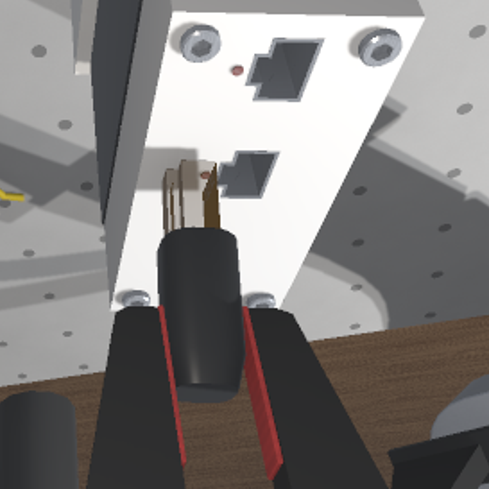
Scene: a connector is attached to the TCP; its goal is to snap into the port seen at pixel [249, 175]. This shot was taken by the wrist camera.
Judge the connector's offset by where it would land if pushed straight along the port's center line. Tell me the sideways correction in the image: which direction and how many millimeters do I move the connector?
Right, 11 mm

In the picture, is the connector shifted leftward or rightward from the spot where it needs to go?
It's shifted leftward.

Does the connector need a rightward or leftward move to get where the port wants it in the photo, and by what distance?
Rightward, 11 mm

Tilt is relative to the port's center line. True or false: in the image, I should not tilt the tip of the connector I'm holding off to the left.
False

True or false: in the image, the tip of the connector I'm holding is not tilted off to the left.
True

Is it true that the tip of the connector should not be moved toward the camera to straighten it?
Yes

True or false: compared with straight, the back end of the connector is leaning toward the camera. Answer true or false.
false

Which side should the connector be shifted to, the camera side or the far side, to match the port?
The far side, 5 mm.
